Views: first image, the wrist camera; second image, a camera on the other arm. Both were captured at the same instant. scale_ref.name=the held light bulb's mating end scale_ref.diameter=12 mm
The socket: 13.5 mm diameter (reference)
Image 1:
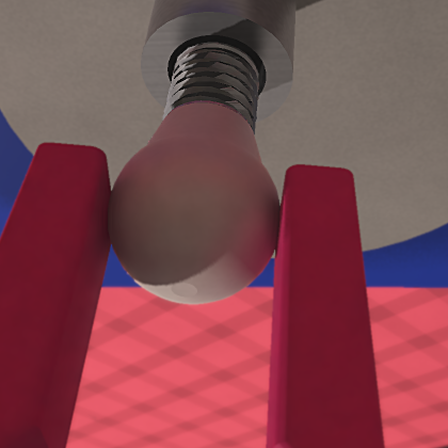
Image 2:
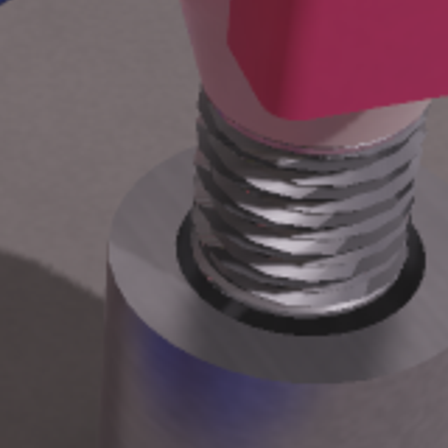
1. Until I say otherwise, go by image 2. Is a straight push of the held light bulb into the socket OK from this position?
Yes. It's lined up and straight, so slide it straight in.
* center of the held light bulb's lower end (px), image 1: (216, 74)
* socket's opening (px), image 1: (216, 74)
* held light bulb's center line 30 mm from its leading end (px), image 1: (189, 254)
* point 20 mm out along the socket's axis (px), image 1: (201, 186)
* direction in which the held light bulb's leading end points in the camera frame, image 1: [0.06, -0.77, 0.63]
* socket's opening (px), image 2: (300, 251)
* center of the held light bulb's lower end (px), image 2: (296, 249)
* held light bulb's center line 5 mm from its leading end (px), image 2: (304, 177)
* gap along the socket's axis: 0.2 mm
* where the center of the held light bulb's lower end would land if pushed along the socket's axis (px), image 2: (296, 252)
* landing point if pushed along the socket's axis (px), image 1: (217, 73)
